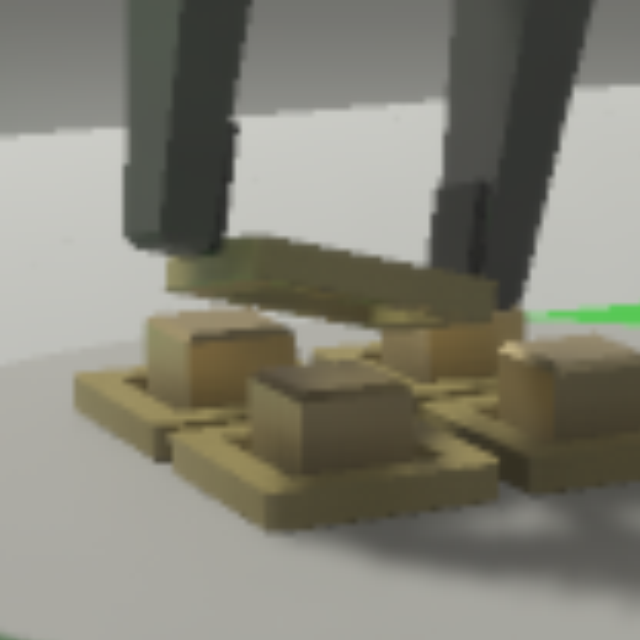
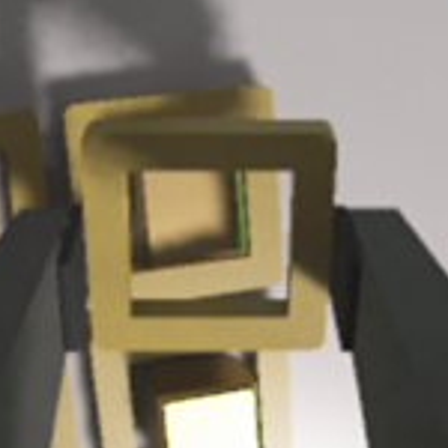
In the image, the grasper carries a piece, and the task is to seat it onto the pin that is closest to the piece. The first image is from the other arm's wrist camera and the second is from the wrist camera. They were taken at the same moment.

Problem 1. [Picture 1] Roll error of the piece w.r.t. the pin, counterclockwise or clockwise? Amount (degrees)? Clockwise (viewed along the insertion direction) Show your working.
Across its leading end, its midline runs from x=204, y=284 to x=441, y=328
Matched to the pin, that would run from x=207, y=284 to x=438, y=329
So it's rolled about 3° clockwise
So: 3 degrees clockwise
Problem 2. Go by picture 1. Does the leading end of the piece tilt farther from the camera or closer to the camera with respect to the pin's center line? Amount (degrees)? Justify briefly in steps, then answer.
If it were straight, the piece would be seen about 78° from end-on
It's seen about 96° from end-on
Its tail end leans 96 - 78 = 18° farther from the camera, so its leading end points closer to the camera
So: 18 degrees closer
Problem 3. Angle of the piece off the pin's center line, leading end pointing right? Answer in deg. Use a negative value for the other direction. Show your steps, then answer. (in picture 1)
Leading end at x=326, y=307
10 mm back along its center line: x=335, y=230
If it were straight, that would be at x=324, y=230
The difference has a component of 11.2 px right
At about 7.96 px/mm, that's 11.2 / 7.96 = 1.4 mm
Its tail end leans asin(1.4 / 10) = 8° that way, so its leading end points left
So: -8
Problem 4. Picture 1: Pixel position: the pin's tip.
x=331, y=374
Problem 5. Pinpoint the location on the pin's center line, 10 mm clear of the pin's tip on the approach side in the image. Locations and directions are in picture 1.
x=329, y=299
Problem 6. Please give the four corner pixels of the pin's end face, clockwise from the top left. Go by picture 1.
x=260, y=369, x=356, y=358, x=402, y=380, x=304, y=392
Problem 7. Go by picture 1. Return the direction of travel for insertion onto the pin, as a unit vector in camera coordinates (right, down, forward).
[-0.04, 0.94, 0.35]
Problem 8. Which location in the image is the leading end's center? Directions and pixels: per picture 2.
x=209, y=229
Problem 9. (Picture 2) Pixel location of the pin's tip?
x=193, y=210
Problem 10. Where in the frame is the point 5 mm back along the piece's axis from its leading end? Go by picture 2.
x=209, y=246
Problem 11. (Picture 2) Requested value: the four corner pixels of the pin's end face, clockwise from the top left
x=143, y=170, x=235, y=159, x=241, y=249, x=151, y=262
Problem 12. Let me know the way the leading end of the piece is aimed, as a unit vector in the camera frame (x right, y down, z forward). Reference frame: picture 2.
[0.00, -0.49, 0.87]
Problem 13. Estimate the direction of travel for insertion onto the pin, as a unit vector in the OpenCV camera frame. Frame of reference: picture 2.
[-0.25, -0.25, 0.94]
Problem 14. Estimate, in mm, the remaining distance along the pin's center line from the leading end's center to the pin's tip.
8.7 mm
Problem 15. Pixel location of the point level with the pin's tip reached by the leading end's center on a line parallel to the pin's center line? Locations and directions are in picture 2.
x=194, y=216
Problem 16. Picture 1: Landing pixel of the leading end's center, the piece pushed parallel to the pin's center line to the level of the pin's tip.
x=327, y=373
